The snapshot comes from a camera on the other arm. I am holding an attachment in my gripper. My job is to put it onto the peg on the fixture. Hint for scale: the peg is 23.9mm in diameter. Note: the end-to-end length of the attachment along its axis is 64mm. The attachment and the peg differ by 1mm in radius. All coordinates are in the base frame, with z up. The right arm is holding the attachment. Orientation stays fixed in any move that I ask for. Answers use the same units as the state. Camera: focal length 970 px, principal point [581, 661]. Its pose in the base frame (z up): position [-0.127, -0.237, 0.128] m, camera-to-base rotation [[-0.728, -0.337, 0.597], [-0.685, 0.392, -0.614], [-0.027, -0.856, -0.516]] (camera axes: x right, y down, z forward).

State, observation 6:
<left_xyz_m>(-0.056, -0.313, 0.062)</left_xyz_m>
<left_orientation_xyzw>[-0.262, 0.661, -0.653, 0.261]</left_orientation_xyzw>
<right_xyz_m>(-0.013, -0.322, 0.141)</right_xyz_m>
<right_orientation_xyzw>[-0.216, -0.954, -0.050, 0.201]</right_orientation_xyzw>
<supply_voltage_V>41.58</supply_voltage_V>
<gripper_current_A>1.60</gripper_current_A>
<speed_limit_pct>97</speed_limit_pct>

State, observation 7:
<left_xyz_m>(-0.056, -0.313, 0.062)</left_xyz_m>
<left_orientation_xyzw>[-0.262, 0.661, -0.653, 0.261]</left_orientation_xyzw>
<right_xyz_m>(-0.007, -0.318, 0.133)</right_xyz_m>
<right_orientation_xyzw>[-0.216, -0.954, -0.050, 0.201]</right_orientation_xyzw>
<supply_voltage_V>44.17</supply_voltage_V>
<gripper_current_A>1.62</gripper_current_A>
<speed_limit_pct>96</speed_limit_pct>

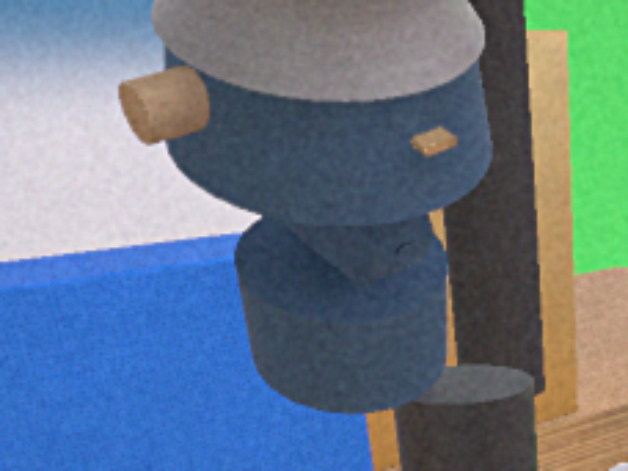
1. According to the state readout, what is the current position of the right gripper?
(-0.007, -0.318, 0.133)
